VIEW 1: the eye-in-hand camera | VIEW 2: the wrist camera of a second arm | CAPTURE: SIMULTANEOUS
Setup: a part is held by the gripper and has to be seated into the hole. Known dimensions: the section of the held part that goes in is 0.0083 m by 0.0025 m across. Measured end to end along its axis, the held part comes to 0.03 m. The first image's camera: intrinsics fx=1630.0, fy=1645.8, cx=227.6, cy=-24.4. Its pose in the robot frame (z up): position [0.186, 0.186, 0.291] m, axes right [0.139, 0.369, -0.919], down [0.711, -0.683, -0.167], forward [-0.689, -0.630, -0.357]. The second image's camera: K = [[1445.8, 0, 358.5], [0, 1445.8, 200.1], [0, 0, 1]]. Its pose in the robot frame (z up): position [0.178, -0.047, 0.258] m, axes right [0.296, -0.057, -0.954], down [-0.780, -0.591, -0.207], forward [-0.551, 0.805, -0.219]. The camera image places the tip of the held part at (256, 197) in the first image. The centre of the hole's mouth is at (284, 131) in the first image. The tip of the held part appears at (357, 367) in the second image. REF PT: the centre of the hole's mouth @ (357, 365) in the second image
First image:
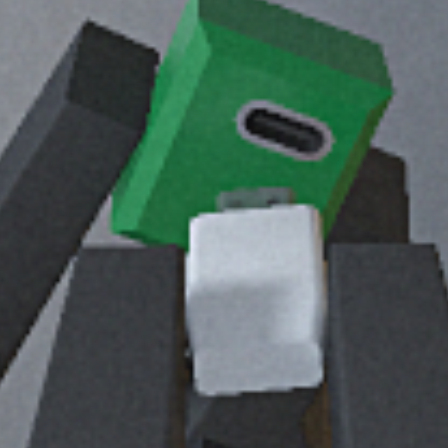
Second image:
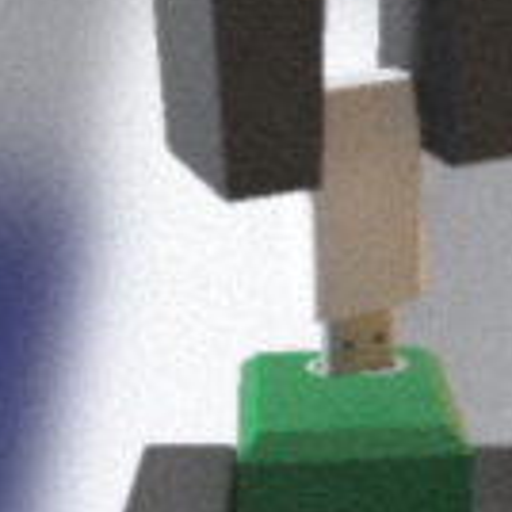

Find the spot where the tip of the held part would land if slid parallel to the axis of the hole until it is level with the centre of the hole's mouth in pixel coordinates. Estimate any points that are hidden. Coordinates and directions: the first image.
(255, 187)

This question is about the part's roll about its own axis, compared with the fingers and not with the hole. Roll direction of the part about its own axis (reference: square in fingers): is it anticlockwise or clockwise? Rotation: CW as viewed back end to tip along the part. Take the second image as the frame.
Anticlockwise

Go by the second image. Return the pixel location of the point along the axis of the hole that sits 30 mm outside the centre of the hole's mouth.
(353, 89)

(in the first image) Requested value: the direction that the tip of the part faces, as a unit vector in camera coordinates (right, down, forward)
[0.01, -0.37, 0.93]

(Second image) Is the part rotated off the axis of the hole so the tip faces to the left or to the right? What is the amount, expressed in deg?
0 degrees

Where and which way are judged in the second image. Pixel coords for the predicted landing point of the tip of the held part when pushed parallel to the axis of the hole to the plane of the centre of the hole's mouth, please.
(358, 390)

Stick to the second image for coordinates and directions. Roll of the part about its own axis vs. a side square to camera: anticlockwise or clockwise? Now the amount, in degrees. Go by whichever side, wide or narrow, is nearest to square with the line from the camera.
32 degrees anticlockwise

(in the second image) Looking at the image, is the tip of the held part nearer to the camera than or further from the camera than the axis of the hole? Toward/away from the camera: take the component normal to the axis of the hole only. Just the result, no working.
Nearer

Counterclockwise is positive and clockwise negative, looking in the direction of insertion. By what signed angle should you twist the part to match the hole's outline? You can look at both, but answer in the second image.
-28°

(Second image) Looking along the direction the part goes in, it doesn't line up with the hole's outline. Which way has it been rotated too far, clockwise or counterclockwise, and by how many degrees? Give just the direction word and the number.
counterclockwise 28

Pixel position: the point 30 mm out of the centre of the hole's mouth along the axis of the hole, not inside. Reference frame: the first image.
(302, 273)

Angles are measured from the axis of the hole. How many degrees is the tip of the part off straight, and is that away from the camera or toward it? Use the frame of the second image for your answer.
3°, away from the camera

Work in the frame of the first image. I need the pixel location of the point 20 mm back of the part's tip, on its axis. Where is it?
(257, 303)

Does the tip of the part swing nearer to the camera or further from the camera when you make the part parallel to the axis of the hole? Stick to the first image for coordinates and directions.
Further

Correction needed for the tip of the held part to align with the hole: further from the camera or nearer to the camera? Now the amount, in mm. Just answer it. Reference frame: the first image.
6.2 mm nearer

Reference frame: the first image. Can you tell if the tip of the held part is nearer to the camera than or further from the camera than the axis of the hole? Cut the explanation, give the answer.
Further
